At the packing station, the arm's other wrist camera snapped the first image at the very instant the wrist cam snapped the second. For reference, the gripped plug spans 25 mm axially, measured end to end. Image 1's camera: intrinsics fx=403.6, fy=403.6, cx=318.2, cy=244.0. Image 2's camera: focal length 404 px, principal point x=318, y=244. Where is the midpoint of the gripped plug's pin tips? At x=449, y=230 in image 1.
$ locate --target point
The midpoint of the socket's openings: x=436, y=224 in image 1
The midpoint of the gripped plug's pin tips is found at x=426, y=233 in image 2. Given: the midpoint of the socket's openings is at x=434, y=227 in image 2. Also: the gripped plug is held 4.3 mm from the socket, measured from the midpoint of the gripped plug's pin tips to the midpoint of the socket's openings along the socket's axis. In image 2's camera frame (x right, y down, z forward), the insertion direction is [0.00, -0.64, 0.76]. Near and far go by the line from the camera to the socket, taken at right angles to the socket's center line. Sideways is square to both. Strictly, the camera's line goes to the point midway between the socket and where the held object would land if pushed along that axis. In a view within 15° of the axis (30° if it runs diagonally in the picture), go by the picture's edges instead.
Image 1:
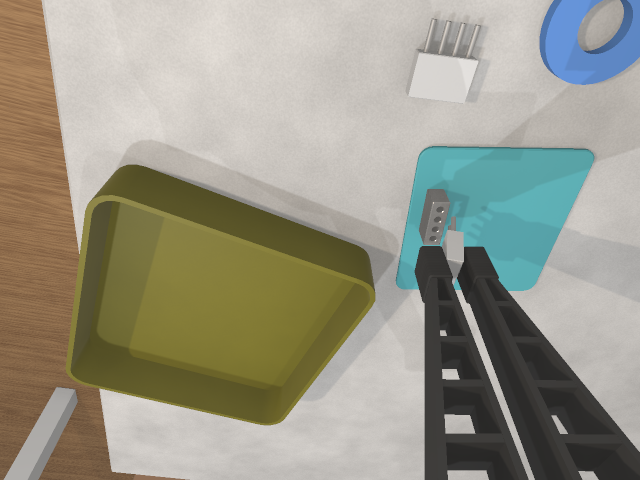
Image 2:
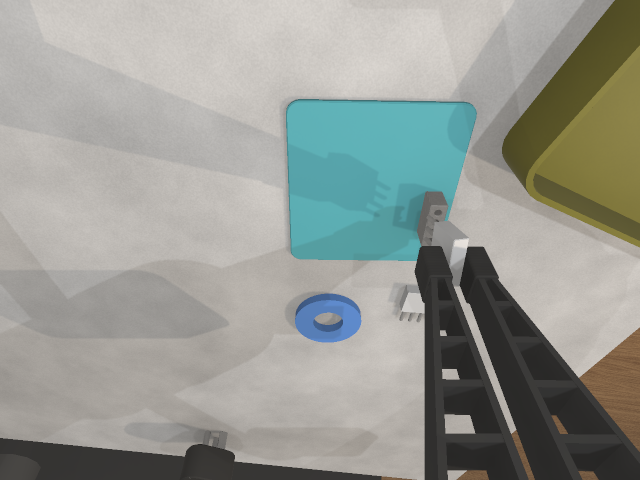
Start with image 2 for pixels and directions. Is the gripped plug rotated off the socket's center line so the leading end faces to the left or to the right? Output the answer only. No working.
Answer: left
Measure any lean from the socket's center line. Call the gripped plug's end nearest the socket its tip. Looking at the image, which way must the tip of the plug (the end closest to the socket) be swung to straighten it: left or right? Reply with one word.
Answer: right
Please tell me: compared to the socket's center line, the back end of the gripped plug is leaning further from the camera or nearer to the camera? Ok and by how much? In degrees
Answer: 5 degrees nearer
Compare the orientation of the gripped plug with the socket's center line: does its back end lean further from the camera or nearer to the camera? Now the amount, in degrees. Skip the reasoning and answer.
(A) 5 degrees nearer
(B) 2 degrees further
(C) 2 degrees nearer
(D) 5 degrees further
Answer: A
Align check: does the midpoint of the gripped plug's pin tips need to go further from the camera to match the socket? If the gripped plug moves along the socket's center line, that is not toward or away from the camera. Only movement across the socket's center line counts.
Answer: yes
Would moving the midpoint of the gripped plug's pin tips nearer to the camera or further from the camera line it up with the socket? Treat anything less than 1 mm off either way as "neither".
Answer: further
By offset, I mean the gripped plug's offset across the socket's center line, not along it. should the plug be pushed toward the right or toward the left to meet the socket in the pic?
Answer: toward the right
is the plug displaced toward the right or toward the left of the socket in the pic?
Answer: toward the left
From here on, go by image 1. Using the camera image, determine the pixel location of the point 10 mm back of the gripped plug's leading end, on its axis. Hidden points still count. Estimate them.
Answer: x=448, y=248
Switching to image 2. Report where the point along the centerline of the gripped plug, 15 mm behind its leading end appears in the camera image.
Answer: x=443, y=250
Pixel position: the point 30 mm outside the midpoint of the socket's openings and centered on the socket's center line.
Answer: x=451, y=276
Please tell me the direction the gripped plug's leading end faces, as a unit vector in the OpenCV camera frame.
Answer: [-0.22, -0.48, 0.85]
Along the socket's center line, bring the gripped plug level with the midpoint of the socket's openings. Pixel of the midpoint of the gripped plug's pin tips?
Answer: x=424, y=227
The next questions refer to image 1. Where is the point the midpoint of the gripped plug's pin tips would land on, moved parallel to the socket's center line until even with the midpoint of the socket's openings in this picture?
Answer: x=446, y=224
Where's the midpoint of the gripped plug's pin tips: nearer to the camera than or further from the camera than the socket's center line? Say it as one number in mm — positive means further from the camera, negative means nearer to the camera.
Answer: +2.1
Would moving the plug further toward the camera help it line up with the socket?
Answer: Yes
